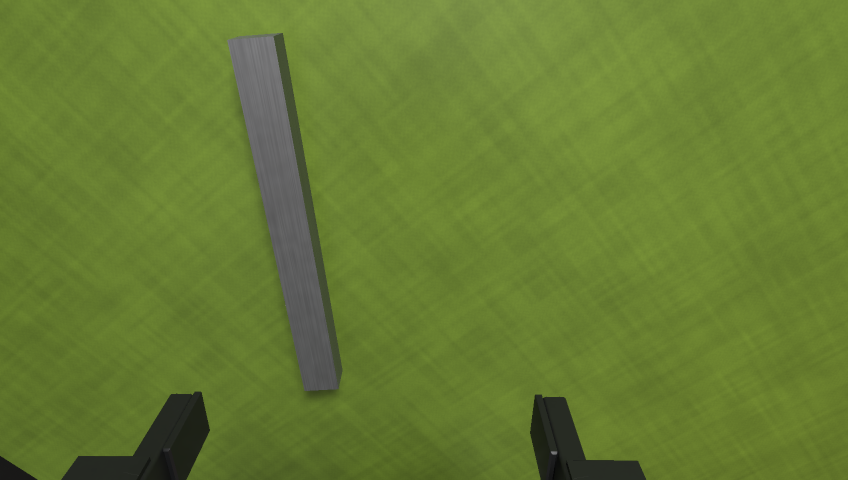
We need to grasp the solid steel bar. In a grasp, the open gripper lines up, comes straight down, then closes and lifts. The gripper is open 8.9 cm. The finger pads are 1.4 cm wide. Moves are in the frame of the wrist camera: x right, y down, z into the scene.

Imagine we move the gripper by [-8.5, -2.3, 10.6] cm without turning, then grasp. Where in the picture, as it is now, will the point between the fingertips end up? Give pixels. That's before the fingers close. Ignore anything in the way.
[212, 290]

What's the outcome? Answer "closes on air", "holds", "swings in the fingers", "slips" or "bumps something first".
bumps something first
